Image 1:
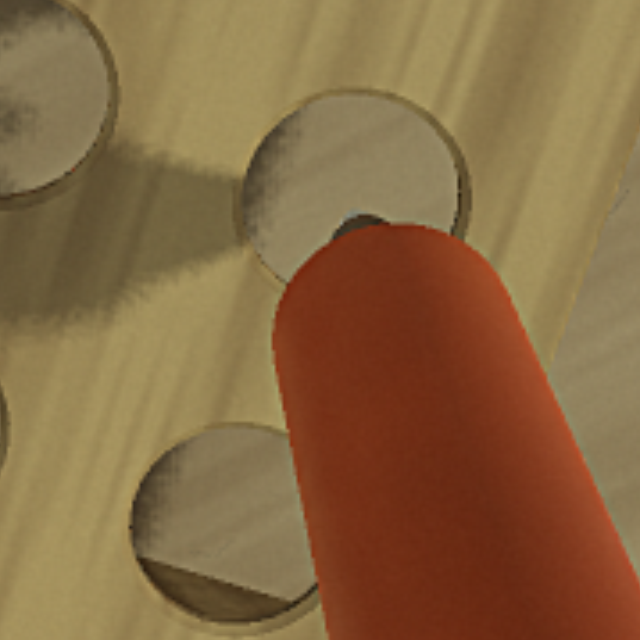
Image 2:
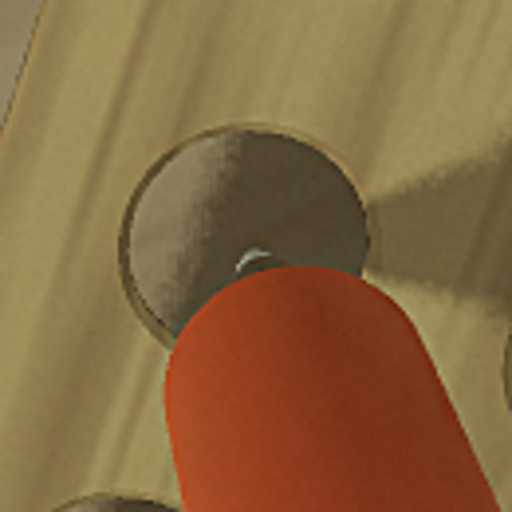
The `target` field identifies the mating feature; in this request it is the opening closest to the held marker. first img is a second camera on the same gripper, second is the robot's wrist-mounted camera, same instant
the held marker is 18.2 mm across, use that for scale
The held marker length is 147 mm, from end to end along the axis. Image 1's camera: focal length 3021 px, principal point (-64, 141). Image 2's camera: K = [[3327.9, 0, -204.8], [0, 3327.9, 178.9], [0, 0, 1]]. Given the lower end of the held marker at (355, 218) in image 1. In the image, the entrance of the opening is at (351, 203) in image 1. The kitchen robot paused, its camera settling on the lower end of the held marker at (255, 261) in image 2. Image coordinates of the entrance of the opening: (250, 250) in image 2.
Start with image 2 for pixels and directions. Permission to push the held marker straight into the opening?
Yes. It's lined up and straight, so slide it straight in.
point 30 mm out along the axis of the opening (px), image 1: (386, 311)
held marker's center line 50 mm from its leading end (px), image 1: (420, 422)
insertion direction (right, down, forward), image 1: [0.04, -0.26, 0.97]
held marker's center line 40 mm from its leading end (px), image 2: (310, 432)
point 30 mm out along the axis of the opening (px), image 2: (288, 369)
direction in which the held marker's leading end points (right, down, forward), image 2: [0.04, -0.26, 0.97]
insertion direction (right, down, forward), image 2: [0.04, -0.26, 0.97]
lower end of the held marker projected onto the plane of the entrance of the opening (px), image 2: (250, 246)
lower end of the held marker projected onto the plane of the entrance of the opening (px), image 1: (351, 205)
